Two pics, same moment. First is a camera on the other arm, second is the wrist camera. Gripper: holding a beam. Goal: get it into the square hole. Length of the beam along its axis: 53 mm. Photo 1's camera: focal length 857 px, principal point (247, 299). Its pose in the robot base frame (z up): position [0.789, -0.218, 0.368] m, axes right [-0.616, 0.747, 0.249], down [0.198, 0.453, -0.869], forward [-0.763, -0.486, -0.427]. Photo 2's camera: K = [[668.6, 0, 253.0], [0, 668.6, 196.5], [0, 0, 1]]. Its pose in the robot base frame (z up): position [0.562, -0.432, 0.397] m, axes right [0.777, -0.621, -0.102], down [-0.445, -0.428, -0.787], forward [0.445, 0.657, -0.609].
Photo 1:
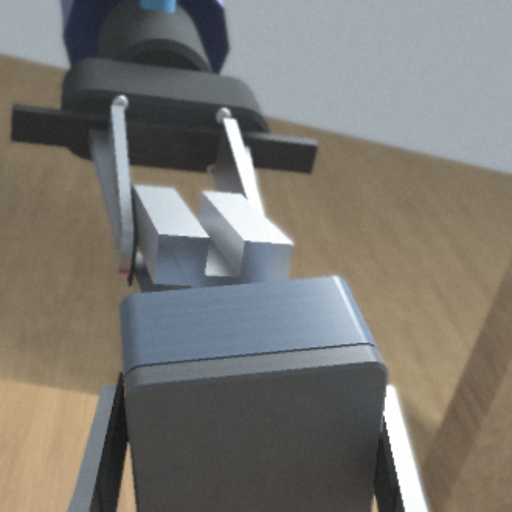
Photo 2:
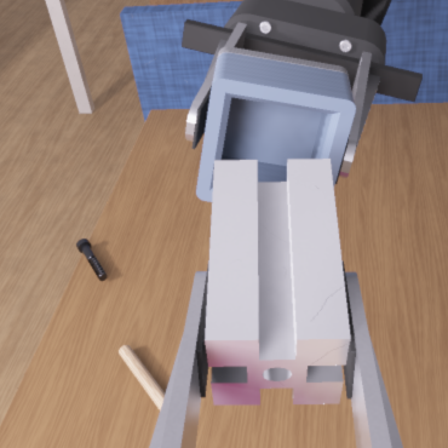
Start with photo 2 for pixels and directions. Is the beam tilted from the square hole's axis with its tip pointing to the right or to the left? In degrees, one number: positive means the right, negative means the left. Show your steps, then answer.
Tip at (272, 198)
50 mm back along its center line: (276, 362)
If it were straight, that would be at (271, 326)
The difference has a component of 6.1 px to the right
At about 4.56 px/mm, that's 6.1 / 4.56 = 1.3 mm
Its tail end leans asin(1.3 / 50) = 1° that way, so its tip points to the left
=> -1
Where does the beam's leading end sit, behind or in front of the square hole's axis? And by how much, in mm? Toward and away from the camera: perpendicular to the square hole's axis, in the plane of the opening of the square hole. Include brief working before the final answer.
Photo 2: tip at (272, 198), square hole at (272, 152)
Photo 1: tip at (218, 304), square hole at (236, 376)
Let g be the gap along the axis, d the offset away from photo 2's camera, and s the offset to the right in photo 2
s ≈ 0.0 mm
In photo 2 it looks 12.5 mm out along the axis: 0.49 g + 0.87 d = 12.5
In photo 1 it looks 16.4 mm out along the axis: 0.64 g - 0.72 d + 0.27 s = 16.4
Solving: g = 25.6 mm, d = 0.0 mm
=> 0.0 mm
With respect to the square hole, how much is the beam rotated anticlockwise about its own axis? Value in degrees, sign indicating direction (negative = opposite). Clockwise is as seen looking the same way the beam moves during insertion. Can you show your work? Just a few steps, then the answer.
Across its tip, its midline runs from (217, 199) to (326, 197)
Matched to the square hole, that would run from (218, 192) to (325, 204)
So it's rolled about 11° anticlockwise
=> 11
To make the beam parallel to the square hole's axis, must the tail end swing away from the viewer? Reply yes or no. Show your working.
If it were straight, the beam would be seen about 33° from end-on
It's seen about 48° from end-on
Its tail end leans 48 - 33 = 15° away from the viewer, so its tip points toward the viewer
=> no
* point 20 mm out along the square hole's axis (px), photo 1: (222, 319)
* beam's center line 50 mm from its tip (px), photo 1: (183, 245)
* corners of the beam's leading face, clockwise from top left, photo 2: (214, 160), (330, 158), (323, 232), (220, 233)
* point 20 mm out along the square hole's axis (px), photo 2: (272, 187)
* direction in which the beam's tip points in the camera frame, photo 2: [0.00, -0.74, 0.67]
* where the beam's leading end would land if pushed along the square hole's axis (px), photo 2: (272, 152)
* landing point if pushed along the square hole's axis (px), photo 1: (236, 376)
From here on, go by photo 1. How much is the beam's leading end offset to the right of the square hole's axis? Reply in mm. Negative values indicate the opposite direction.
0.0
